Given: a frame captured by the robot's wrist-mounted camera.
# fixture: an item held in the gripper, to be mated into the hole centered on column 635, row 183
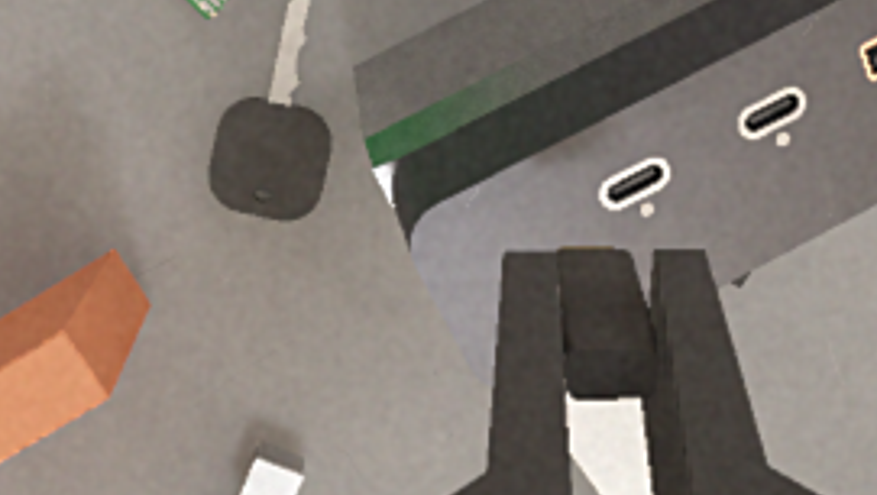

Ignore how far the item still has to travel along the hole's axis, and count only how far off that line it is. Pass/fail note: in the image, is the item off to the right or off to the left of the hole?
Off to the left
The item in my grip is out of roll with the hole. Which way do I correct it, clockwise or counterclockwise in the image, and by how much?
Counterclockwise, by 24.4°.
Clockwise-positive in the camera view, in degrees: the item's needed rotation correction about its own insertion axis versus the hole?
-24.4°
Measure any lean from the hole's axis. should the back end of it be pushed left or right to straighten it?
right
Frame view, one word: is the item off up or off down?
down
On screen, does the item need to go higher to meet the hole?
Yes
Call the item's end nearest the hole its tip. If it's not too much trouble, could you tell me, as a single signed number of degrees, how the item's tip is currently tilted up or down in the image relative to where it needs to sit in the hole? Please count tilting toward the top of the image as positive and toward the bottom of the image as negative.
-5.2°
